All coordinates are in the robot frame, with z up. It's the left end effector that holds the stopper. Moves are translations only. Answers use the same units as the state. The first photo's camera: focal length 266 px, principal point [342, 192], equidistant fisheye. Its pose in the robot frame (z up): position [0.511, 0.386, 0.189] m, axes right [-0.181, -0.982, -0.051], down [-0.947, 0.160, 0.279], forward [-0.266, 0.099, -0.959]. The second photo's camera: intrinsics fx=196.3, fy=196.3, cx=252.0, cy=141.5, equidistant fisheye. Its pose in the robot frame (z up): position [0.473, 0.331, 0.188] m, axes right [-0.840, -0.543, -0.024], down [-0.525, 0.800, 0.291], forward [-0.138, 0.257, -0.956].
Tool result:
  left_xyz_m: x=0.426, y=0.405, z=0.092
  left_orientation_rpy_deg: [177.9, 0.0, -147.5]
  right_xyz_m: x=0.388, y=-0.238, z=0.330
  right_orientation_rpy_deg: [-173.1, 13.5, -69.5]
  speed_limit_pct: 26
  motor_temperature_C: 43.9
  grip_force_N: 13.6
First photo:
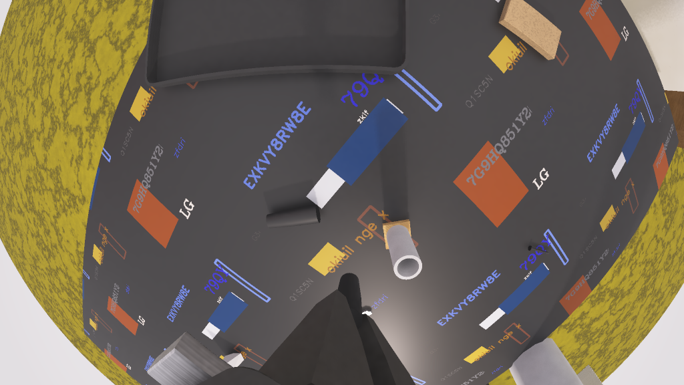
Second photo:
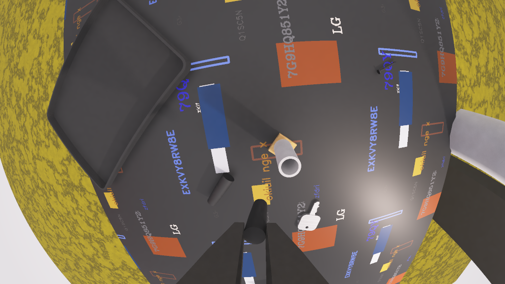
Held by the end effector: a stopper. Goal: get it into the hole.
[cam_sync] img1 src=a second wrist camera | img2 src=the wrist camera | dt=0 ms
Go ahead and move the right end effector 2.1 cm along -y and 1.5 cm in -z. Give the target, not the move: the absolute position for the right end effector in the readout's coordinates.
x=0.388, y=-0.259, z=0.315
